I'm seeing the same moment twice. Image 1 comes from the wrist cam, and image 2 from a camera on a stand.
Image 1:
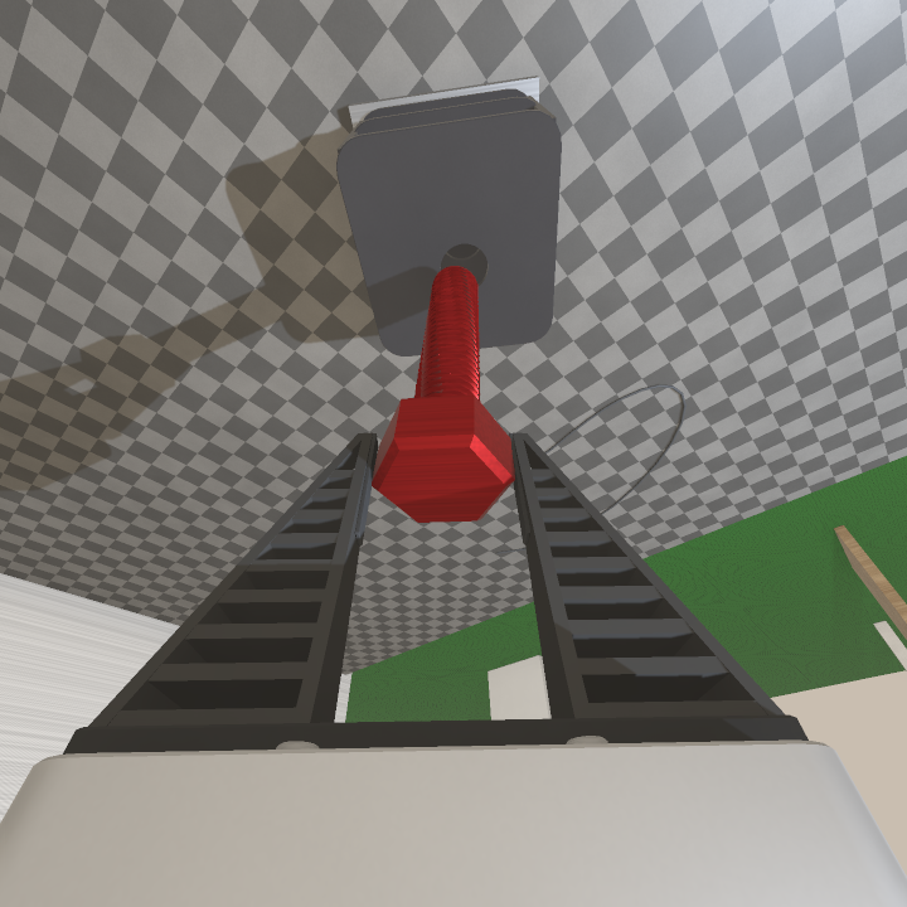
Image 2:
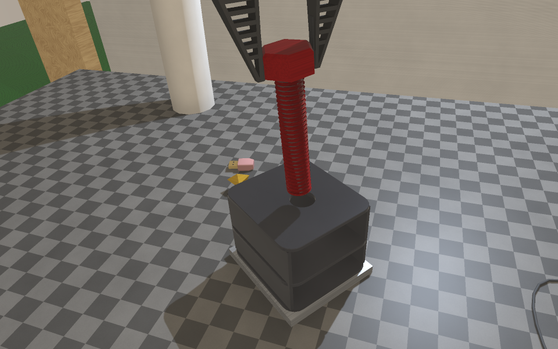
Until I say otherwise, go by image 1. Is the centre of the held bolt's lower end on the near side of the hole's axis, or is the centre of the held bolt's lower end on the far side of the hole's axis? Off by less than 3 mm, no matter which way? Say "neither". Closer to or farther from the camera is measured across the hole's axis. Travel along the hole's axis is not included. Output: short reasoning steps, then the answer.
Image 1: tip at [455, 287], hole at [464, 268]
Image 2: tip at [298, 188], hole at [302, 199]
Let g be the gap along the axis, d the offset away from image 1's camera, and s the offset to the right in image 1
s ≈ -4.6 mm
In image 1 it looks 7.1 mm out along the axis: 0.38 g + 0.93 d + 0.03 s = 7.1
In image 2 it looks 8.1 mm out along the axis: 0.78 g - 0.51 d + 0.36 s = 8.1
Solving: g = 13.9 mm, d = 2.1 mm
Final answer: neither
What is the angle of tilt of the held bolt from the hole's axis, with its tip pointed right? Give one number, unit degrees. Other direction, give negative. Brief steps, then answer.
Tip at [455, 287]
50 mm back along its center line: [450, 351]
If it were straight, that would be at [458, 351]
The difference has a component of 7.4 px left
At about 2.9 px/mm, that's 7.4 / 2.9 = 2.6 mm
Its back end leans asin(2.6 / 50) = 3° that way, so its tip points right
Final answer: 3
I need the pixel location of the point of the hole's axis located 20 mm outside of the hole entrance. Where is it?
[466, 288]
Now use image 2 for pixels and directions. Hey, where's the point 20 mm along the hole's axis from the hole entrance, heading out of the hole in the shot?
[301, 179]
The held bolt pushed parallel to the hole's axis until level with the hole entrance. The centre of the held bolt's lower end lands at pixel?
[299, 202]
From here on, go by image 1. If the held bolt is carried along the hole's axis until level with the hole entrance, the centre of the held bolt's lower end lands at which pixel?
[454, 274]
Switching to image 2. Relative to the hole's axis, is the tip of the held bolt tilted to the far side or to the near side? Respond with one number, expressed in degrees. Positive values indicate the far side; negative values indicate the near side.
1
